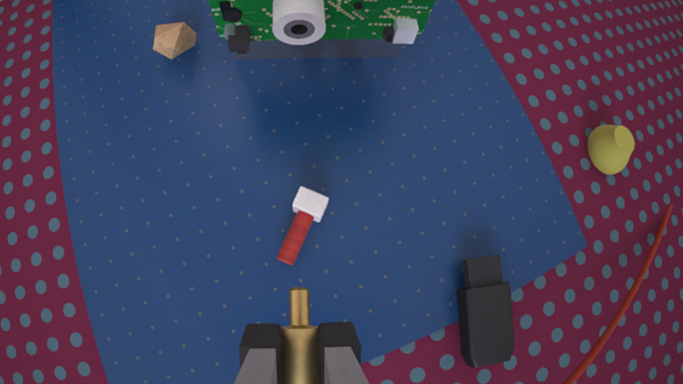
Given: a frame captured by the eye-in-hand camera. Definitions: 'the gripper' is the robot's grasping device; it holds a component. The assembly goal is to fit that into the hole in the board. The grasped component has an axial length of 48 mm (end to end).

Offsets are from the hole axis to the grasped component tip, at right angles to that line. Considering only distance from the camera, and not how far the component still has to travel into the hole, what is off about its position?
It is too close to the camera
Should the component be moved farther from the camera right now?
Yes
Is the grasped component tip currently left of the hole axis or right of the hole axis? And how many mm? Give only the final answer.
Left, 2 mm
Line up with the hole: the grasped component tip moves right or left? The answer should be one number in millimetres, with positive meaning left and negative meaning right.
-2
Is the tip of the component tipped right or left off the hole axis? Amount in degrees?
0°
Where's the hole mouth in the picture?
(299, 29)
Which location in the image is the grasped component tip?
(299, 287)
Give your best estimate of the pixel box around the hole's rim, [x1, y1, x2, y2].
[290, 24, 307, 34]
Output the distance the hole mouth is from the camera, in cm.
14.5 cm
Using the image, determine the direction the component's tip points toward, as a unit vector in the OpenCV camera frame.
[-0.01, -0.95, 0.31]
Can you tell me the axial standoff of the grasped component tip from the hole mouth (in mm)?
86 mm
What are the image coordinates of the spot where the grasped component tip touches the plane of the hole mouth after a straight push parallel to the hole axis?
(293, 23)
